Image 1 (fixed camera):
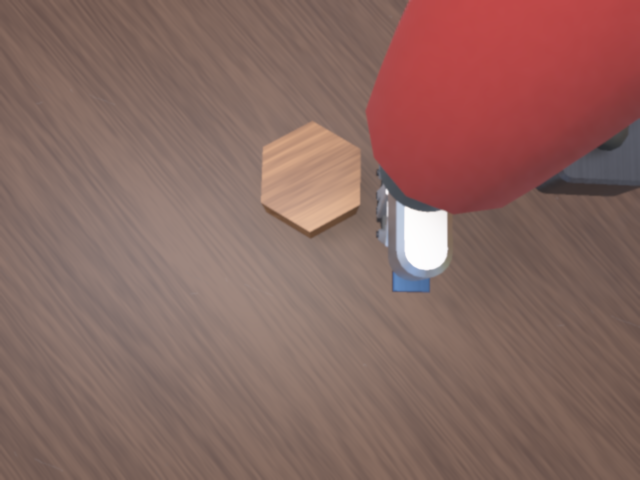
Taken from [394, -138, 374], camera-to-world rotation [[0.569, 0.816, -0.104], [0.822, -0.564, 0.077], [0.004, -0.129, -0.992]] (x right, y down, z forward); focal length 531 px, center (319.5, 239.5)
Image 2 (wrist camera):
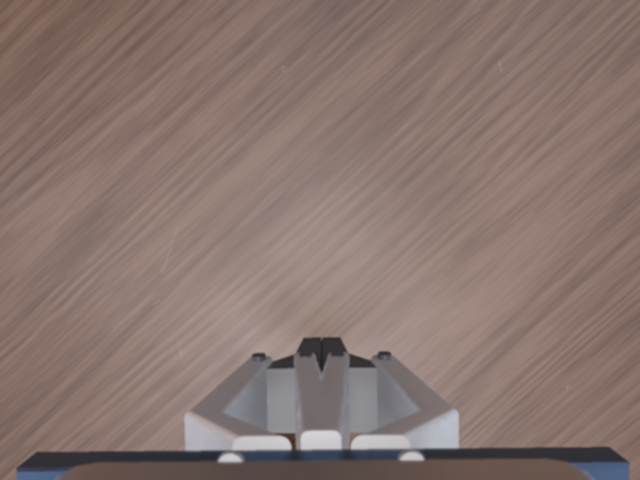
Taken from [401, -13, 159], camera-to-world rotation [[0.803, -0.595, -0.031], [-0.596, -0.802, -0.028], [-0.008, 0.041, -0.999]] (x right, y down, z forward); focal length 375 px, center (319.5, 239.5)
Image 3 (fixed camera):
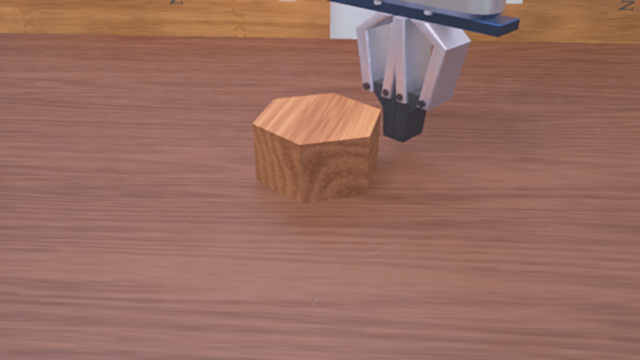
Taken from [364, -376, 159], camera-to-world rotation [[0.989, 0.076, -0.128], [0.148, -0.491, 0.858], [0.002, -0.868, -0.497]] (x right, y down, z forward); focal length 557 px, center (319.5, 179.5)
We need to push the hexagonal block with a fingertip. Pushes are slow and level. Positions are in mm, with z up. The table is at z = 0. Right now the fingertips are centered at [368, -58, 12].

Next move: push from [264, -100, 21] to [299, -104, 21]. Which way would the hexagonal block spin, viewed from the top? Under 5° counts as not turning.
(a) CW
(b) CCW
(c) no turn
b
